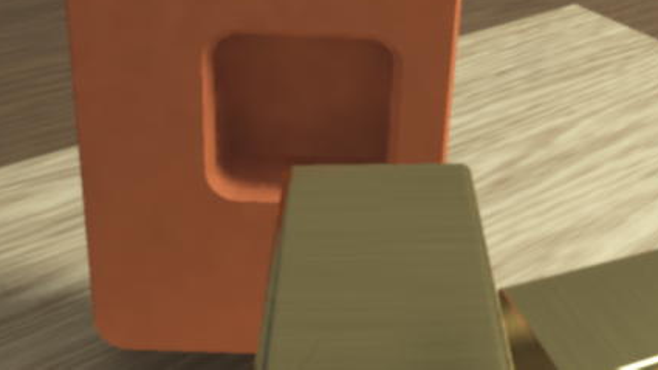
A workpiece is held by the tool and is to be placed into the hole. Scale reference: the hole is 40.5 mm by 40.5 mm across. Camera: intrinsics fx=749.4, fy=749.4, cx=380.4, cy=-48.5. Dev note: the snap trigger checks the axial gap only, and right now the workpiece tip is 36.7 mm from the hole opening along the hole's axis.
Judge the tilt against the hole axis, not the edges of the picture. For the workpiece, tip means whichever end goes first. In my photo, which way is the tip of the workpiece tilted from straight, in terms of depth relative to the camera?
Toward the camera

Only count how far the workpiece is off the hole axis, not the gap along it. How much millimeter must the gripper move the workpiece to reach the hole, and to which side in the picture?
17.3 mm to the left

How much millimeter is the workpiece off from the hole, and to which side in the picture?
17.3 mm to the right

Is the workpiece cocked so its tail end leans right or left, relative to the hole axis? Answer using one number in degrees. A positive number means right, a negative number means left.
1

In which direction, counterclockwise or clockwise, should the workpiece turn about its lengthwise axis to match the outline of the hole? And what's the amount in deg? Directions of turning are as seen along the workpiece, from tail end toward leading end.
clockwise, 3°

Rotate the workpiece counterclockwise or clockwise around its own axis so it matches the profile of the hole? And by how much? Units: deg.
clockwise, 3°

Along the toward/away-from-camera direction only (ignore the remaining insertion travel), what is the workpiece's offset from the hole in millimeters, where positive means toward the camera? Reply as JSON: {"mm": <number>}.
{"mm": -0.9}

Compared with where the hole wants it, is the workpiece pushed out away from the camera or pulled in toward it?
Pushed out

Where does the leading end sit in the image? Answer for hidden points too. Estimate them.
(377, 238)

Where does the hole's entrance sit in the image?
(301, 121)

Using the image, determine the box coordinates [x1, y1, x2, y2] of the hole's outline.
[210, 36, 395, 199]

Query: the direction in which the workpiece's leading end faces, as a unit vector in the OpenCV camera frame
[-0.02, -0.36, 0.93]

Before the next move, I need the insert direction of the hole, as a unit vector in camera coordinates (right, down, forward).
[-0.01, -0.32, 0.95]

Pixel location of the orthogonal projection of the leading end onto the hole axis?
(283, 228)
